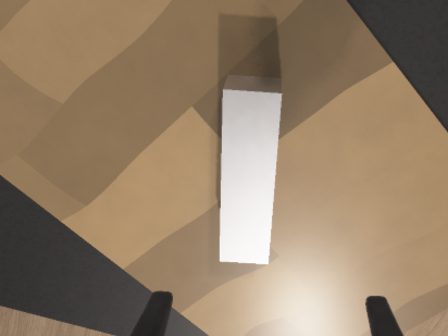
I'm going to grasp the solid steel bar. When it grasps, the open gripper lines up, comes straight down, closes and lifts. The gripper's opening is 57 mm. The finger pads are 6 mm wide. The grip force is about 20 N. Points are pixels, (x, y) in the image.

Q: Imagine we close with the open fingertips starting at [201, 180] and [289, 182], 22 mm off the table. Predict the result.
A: It's held firmly, and lifts cleanly.
